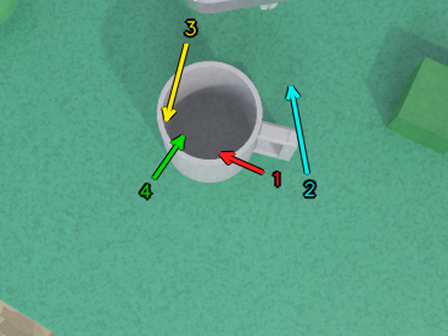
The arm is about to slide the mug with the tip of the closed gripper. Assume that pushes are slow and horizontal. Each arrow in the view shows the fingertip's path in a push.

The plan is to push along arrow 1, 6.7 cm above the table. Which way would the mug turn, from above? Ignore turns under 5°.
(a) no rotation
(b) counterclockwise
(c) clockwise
c
